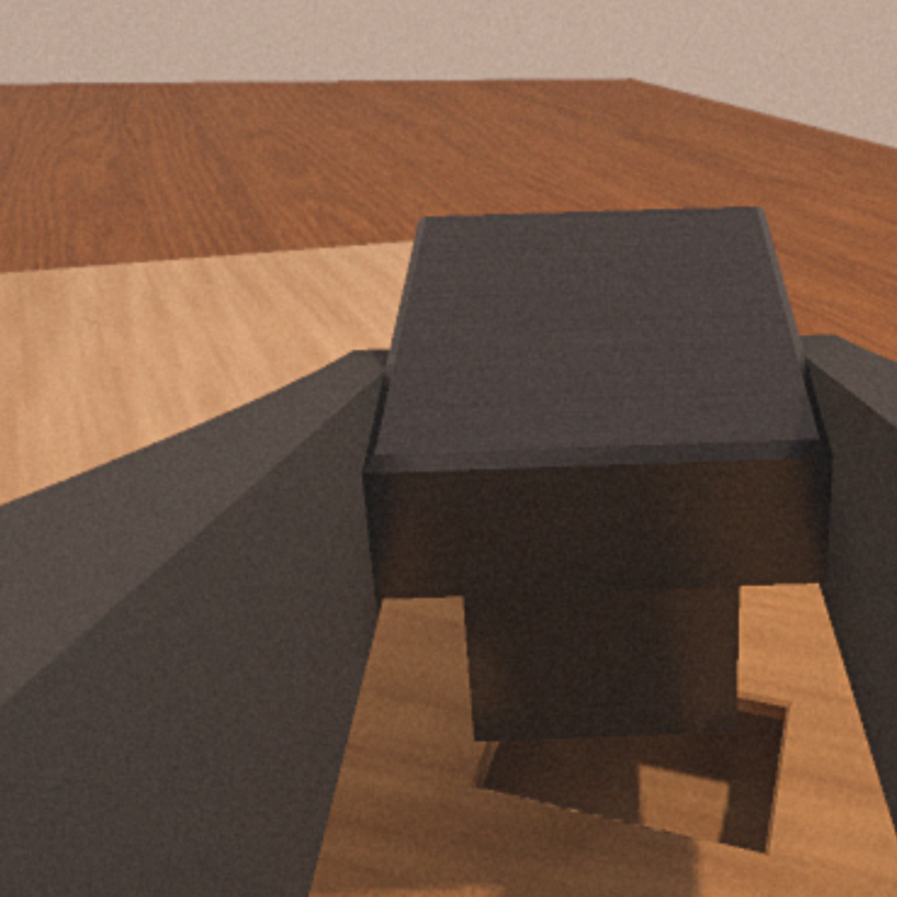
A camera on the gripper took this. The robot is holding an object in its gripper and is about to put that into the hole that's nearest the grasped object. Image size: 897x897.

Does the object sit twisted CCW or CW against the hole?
It sits twisted 17° CCW.
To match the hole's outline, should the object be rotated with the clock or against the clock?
with
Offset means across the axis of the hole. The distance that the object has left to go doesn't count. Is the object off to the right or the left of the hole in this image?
The left
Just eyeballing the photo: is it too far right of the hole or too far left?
It's too far left.
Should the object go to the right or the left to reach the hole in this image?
The right
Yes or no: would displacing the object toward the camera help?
Yes
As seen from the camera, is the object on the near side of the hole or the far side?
far
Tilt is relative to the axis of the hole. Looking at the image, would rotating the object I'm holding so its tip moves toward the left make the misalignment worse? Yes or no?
Yes
